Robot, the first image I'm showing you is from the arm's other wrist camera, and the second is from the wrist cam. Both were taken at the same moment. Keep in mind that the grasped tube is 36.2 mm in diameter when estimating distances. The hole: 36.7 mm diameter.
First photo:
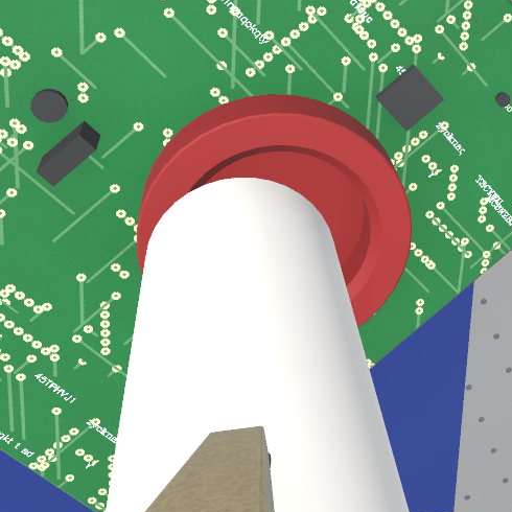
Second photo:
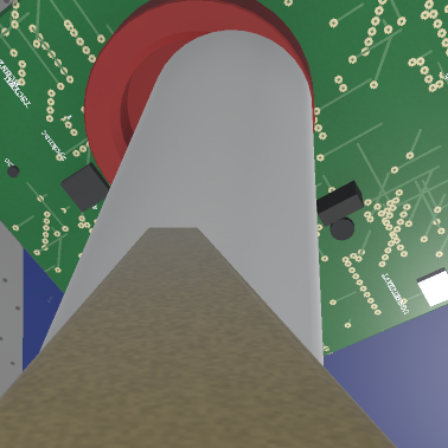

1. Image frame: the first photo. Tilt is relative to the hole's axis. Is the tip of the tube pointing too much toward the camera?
No
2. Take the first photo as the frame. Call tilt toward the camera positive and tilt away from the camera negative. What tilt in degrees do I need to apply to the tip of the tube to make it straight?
+2°
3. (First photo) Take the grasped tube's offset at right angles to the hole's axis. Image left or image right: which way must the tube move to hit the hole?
Image right
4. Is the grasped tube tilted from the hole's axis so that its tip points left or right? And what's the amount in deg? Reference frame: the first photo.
0°
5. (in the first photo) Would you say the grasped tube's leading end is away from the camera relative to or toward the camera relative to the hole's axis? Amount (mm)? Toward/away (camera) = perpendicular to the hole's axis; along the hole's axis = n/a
Away, 3.4 mm
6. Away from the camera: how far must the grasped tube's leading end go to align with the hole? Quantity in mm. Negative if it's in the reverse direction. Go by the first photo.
-3.4
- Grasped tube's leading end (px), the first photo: (242, 263)
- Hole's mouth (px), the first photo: (279, 241)
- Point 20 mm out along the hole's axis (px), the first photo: (287, 289)
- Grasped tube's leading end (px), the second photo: (230, 114)
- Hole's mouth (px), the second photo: (196, 125)
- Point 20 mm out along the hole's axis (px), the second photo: (186, 159)
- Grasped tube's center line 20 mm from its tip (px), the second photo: (223, 152)
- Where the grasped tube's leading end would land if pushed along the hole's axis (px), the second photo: (230, 113)
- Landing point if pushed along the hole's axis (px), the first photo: (242, 261)
